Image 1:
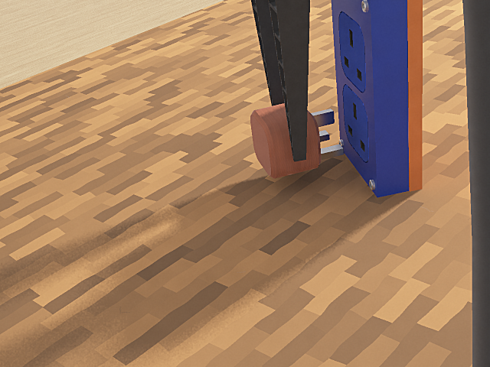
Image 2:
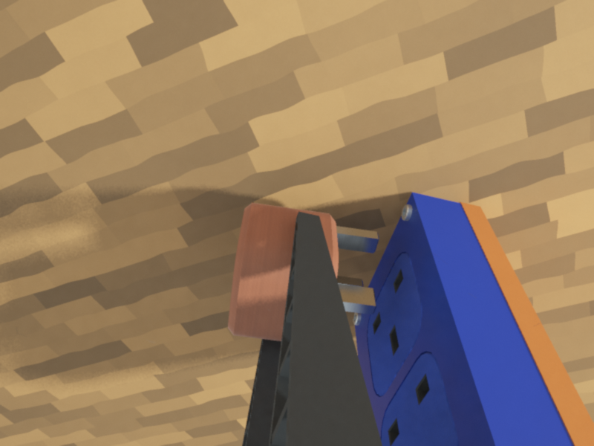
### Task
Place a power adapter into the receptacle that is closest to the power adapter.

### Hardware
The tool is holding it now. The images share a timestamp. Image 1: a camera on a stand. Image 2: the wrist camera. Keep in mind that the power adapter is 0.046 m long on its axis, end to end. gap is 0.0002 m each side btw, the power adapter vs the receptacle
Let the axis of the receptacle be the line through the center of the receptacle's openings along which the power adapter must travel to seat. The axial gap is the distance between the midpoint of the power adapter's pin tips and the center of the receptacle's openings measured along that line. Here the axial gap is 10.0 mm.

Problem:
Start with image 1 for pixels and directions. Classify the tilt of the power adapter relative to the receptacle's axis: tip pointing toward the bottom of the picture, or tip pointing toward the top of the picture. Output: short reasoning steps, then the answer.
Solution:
Tip at (334, 127)
30 mm back along its center line: (286, 138)
If it were straight, that would be at (284, 137)
The difference has a component of 1.9 px toward the bottom of the picture
At about 1.71 px/mm, that's 1.9 / 1.71 = 1.1 mm
Its back end leans asin(1.1 / 30) = 2° that way, so its tip points toward the top of the picture
=> up
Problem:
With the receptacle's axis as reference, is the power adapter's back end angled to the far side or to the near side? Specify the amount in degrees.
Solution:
5° to the near side
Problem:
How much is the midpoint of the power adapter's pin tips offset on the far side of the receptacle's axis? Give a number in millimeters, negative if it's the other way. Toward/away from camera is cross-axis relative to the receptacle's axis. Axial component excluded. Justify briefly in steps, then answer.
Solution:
Image 1: tip at (334, 127), receptacle at (355, 123)
Image 2: tip at (371, 285), receptacle at (390, 322)
Let g be the gap along the axis, d the offset away from image 1's camera, and s the offset downward in image 1
s ≈ 0.0 mm
In image 1 it looks 12.8 mm out along the axis: 0.96 g + 0.27 d = 12.8
In image 2 it looks -11.0 mm across the axis (down is positive): -0.95 d - 0.32 s = -11.0
Solving: g = 10.1 mm, d = 11.6 mm
=> 11.6
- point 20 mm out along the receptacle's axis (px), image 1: (322, 129)
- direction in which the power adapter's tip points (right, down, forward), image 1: [0.95, -0.24, 0.19]
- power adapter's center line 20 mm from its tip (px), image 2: (313, 277)
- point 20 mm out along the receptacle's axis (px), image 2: (334, 312)
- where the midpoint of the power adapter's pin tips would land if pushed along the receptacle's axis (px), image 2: (399, 291)
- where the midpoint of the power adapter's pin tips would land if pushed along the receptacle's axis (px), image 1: (350, 124)
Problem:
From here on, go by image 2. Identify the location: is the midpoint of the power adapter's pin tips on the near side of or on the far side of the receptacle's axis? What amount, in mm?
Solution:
3.4 mm to the near side
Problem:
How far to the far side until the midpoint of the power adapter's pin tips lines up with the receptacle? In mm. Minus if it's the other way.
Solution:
3.4
